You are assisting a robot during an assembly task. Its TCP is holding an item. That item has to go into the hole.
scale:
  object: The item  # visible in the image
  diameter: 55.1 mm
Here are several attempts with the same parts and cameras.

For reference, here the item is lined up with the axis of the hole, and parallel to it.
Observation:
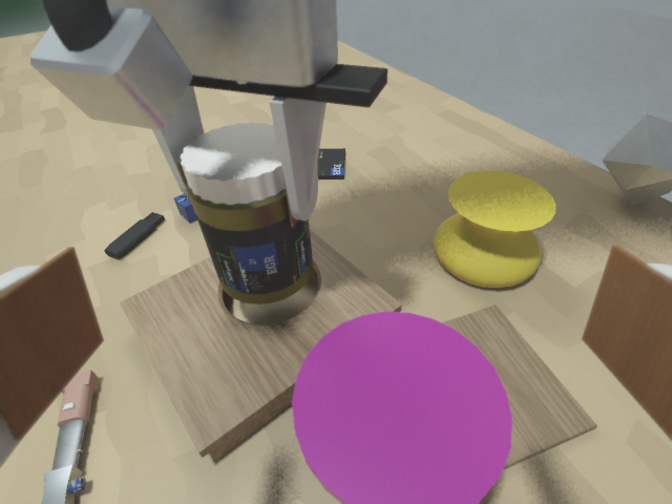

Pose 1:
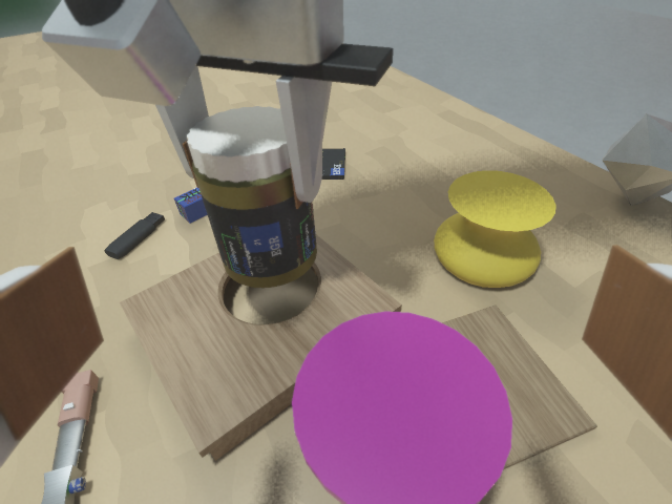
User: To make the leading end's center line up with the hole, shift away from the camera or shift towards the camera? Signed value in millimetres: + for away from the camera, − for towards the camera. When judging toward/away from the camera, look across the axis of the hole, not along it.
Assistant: -5.2

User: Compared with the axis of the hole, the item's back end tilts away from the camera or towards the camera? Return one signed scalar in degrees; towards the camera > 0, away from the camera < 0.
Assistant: -2
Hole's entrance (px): (269, 282)
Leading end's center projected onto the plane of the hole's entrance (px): (275, 275)
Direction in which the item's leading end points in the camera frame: [0.04, 0.74, 0.67]
